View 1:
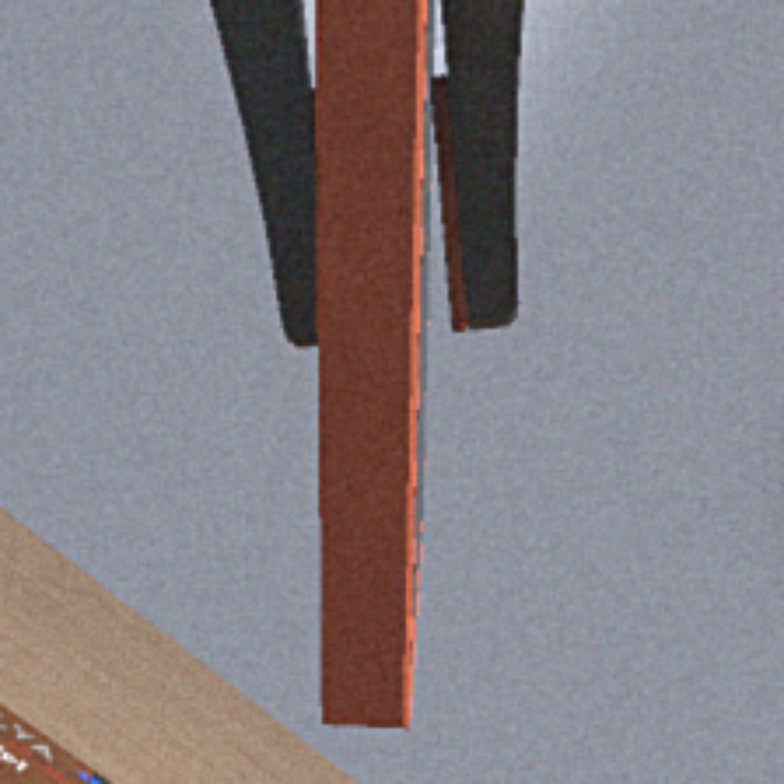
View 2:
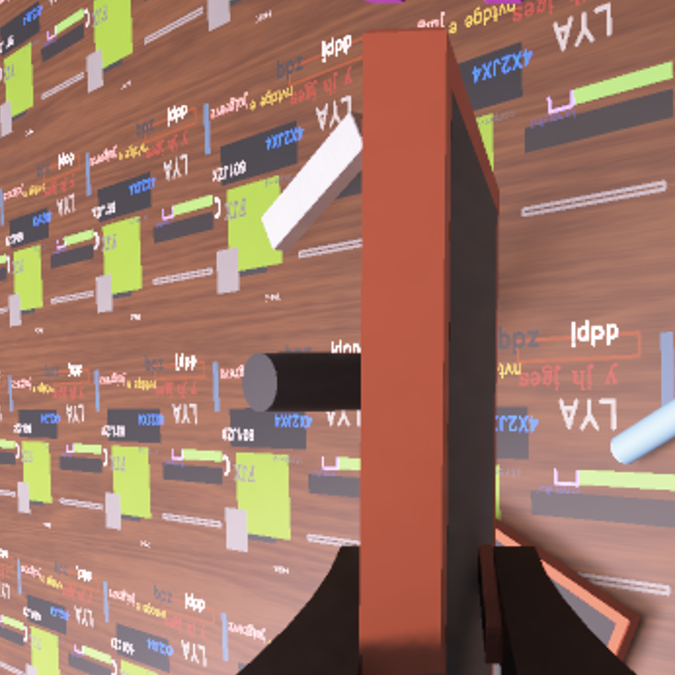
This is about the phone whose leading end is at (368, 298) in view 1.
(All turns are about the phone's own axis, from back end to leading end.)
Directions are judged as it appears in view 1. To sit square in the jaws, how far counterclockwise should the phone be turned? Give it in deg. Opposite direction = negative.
8.1
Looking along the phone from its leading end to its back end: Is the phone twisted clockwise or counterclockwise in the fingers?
clockwise
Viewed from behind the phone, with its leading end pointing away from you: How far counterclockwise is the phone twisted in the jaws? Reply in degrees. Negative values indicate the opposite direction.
8.1
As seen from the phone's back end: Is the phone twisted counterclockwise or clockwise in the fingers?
counterclockwise
